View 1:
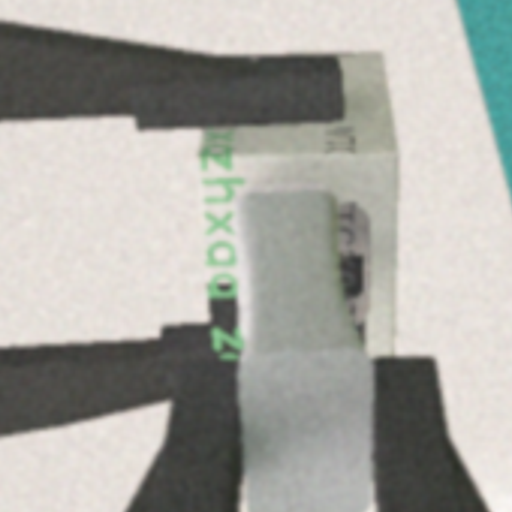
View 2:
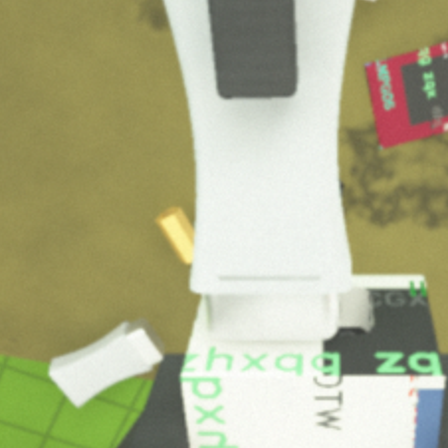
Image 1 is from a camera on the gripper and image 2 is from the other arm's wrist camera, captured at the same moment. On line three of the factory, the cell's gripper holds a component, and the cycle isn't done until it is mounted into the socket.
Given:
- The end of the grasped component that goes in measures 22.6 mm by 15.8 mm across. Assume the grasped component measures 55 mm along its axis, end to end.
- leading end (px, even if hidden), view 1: (284, 242)
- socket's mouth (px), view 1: (320, 267)
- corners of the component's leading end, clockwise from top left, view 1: (235, 185), (329, 180), (330, 296), (242, 300)
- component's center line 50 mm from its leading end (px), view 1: (305, 419)
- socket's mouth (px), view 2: (308, 309)
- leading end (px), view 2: (274, 318)
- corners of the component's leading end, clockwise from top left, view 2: (219, 299), (334, 298), (335, 340), (208, 340)
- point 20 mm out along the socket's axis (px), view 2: (306, 209)
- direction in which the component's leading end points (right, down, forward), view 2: [0.00, 0.88, 0.48]
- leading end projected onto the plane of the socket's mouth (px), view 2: (275, 326)
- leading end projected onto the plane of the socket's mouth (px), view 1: (284, 237)

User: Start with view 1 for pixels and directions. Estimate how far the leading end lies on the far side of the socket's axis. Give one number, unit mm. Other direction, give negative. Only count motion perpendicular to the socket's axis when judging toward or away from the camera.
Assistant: -6

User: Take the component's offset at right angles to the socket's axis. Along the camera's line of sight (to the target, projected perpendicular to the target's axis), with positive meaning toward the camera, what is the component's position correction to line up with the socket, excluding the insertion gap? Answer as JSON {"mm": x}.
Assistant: {"mm": -6}

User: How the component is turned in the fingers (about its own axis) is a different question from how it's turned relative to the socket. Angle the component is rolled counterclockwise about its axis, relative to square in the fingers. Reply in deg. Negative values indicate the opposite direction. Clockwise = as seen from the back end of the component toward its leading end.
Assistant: 0

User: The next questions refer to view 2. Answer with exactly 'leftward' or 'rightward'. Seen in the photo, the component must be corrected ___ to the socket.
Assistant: rightward

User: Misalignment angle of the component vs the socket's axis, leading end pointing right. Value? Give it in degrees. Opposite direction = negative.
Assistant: 0
